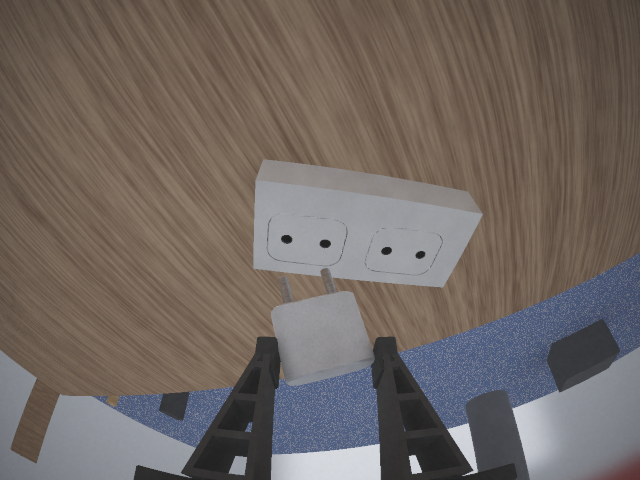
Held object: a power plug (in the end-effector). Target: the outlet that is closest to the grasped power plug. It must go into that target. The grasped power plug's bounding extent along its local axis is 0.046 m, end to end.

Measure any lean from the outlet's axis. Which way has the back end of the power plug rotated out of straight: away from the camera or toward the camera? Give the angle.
Away from the camera, 15°
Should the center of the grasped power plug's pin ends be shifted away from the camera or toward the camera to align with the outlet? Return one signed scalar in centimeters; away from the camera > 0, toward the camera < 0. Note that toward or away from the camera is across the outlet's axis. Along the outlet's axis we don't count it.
-0.10
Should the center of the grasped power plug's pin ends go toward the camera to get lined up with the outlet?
Yes
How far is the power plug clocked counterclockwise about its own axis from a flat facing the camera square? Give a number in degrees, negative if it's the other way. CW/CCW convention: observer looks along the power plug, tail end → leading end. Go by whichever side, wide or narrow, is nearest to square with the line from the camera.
-7
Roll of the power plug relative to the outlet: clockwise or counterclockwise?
Counterclockwise
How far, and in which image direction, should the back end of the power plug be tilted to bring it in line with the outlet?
16° to the left
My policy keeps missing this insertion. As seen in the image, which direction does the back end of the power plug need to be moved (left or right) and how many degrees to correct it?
Left, 16 degrees
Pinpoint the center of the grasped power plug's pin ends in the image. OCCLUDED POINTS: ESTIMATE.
(303, 274)
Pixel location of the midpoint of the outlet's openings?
(306, 241)
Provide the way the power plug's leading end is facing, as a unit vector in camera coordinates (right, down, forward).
[-0.25, -0.80, 0.55]
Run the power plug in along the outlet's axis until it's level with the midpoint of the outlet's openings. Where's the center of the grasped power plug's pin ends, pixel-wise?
(305, 243)
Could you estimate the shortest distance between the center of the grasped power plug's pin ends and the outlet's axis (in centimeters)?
0.10 cm
